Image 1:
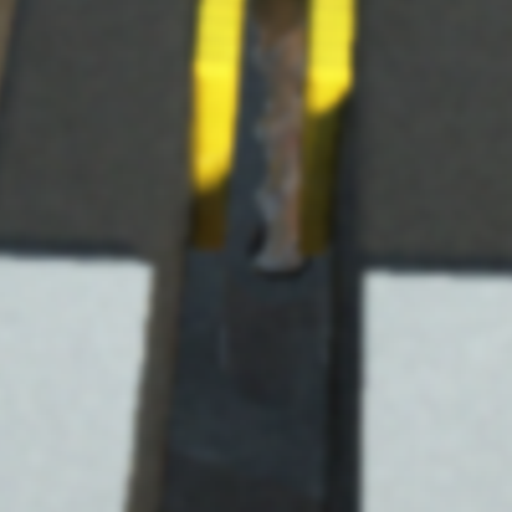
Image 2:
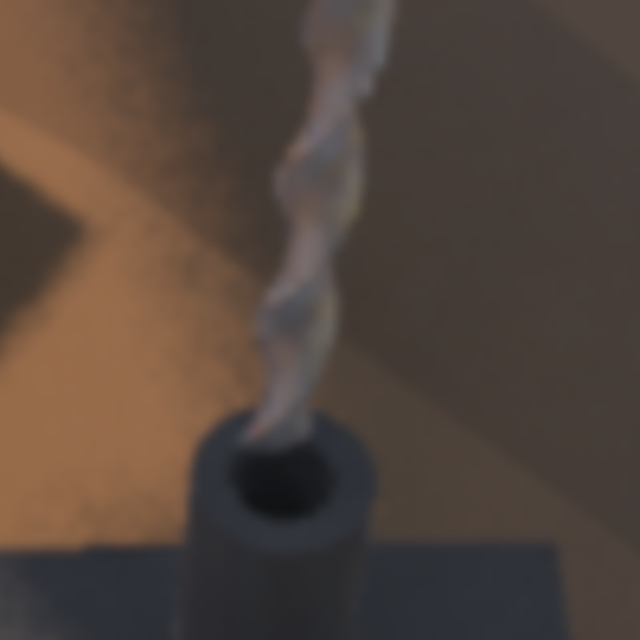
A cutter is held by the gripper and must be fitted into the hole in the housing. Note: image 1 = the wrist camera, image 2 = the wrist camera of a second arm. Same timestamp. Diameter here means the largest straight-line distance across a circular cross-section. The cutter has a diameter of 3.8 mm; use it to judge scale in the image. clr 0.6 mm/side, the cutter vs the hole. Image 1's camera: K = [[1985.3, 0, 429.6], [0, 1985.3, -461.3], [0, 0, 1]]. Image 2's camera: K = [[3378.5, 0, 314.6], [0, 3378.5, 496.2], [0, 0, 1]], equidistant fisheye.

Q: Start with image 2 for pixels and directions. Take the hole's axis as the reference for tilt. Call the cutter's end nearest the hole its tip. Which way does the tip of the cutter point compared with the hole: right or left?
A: Left
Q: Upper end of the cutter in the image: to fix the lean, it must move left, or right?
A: left
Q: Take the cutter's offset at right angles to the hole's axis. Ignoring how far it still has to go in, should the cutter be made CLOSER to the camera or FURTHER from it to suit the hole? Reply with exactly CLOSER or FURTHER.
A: CLOSER
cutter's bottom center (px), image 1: x=280, y=260
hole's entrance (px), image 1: x=281, y=248
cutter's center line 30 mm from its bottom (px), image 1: x=280, y=40
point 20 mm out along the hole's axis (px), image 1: x=291, y=108
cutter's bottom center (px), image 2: x=274, y=435
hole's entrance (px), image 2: x=283, y=476
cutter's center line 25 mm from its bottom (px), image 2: x=341, y=52
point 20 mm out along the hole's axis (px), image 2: x=322, y=188
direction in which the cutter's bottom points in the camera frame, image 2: [-0.12, 0.62, 0.77]
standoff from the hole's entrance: 1 mm
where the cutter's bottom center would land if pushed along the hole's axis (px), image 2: x=272, y=451
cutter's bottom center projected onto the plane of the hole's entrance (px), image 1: x=279, y=268
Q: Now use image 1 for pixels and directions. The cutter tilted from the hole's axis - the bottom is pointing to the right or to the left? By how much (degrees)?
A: right, 2°
